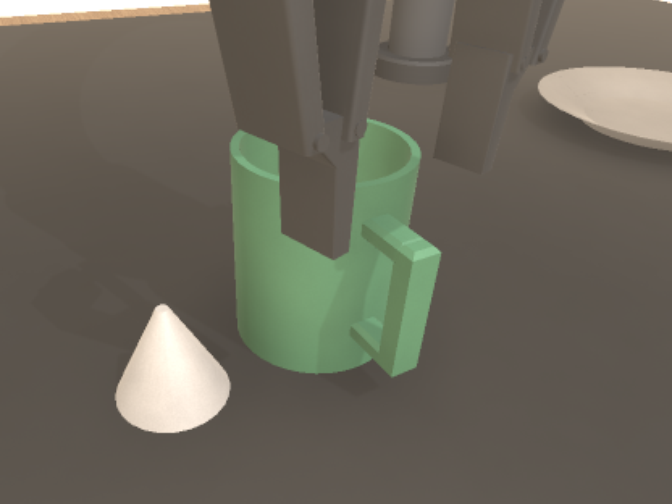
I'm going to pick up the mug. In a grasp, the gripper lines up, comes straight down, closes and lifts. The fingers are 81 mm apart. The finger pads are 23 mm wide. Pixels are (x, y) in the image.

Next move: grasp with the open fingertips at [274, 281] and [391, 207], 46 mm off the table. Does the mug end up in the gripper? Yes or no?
Yes
